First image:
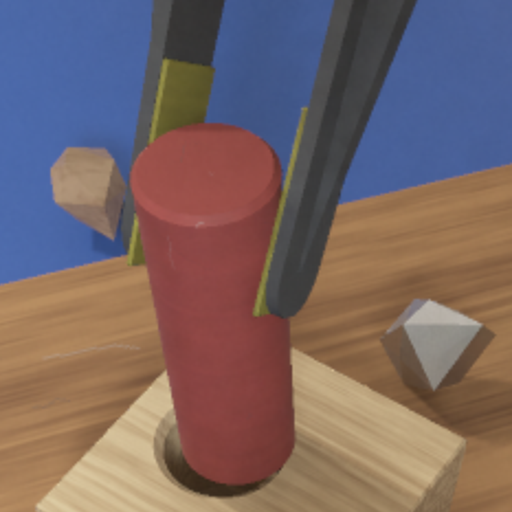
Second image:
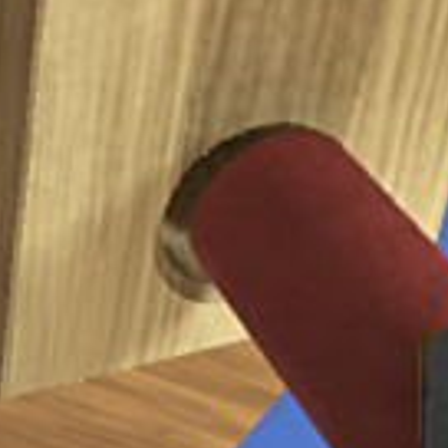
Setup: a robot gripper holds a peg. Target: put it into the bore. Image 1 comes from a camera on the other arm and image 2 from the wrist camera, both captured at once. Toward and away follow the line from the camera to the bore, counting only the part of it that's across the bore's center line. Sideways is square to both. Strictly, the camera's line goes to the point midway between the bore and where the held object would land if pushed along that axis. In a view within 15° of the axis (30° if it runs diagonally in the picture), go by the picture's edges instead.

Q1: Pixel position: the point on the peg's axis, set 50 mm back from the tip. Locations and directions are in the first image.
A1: (215,251)
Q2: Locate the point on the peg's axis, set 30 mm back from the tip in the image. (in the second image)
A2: (391,349)
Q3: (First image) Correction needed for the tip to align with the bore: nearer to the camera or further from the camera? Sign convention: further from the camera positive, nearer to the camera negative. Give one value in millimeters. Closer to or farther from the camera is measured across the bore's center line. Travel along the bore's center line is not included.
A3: 2.6
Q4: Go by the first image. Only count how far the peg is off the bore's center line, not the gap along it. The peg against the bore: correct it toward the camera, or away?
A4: away
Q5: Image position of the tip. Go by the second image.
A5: (270,201)
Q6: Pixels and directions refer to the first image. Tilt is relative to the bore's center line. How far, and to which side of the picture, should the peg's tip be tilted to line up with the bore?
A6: 3° to the left
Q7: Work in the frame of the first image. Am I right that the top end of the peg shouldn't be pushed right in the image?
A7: No
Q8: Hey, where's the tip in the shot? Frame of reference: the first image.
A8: (238,442)
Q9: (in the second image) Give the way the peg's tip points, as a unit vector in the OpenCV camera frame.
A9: [-0.58, -0.50, 0.65]
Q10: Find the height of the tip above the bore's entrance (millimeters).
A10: 3.6 mm
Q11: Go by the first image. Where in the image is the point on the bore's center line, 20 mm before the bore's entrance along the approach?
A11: (217,379)
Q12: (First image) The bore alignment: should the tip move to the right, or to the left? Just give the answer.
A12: left
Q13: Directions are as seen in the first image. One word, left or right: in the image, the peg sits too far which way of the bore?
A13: right
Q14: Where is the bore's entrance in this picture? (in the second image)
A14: (254,215)
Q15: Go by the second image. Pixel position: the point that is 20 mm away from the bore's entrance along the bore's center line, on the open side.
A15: (327,301)
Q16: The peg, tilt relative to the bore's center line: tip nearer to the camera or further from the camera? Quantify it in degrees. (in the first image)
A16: nearer, 1 deg
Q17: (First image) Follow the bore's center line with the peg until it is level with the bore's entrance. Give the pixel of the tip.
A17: (238,452)
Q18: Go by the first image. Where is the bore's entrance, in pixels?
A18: (221,443)
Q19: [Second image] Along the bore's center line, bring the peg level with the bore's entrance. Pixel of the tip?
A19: (258,187)
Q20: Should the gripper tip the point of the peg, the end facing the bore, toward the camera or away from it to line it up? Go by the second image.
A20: Away from it
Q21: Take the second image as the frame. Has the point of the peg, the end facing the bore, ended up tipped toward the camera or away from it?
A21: Toward the camera
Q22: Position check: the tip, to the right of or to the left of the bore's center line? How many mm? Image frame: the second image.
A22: right, 2.8 mm
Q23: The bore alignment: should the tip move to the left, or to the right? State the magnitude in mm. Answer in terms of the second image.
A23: left, 2.8 mm
